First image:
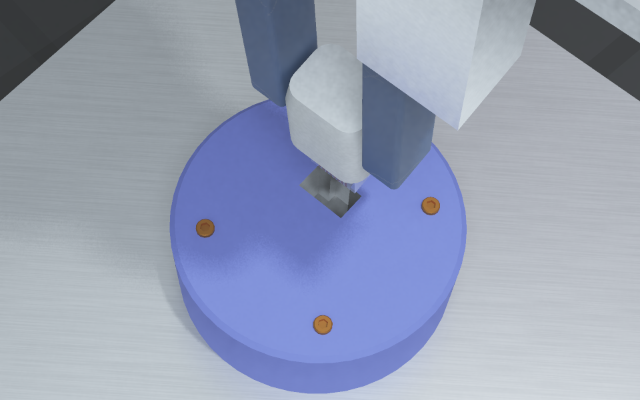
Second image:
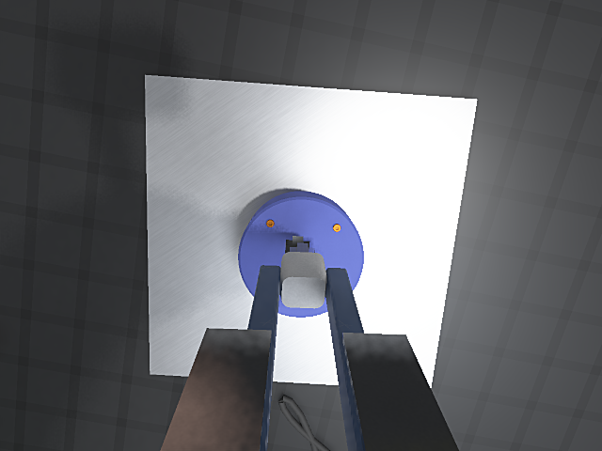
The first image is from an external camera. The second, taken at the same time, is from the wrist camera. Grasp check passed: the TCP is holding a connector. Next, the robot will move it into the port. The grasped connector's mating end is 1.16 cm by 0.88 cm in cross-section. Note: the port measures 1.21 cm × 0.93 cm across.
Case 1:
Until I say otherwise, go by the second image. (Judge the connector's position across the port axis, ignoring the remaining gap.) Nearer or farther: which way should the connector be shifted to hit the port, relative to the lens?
Farther
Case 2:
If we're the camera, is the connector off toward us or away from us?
toward us
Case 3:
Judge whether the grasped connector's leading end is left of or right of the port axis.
Right
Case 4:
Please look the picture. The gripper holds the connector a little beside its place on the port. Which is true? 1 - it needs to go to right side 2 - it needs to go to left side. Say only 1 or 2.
2
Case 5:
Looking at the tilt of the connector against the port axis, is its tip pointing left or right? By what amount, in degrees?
0 degrees
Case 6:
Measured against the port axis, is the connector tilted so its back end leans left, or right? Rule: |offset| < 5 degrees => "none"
none
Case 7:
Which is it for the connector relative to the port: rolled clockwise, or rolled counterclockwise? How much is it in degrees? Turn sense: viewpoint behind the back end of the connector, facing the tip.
Counterclockwise, 1 degree
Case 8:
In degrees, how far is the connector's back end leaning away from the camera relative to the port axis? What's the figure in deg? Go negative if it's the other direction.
6
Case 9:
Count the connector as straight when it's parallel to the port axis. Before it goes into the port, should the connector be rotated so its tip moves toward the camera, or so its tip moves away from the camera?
It should be rotated so its tip moves away from the camera.
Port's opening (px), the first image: [330, 190]
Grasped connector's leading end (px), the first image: [342, 166]
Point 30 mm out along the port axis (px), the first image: [335, 124]
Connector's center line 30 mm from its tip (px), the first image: [340, 106]
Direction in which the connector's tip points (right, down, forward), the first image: [0.03, 0.34, 0.94]
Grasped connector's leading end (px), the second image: [301, 253]
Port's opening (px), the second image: [297, 247]
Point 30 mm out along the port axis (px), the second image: [297, 265]
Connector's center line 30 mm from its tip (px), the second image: [303, 283]
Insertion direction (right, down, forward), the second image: [-0.01, -0.22, 0.98]
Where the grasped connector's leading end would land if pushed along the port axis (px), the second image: [301, 245]
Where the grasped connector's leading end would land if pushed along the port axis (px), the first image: [340, 194]
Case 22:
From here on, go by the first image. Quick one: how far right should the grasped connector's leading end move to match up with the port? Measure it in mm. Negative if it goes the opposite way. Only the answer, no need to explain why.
-2.2
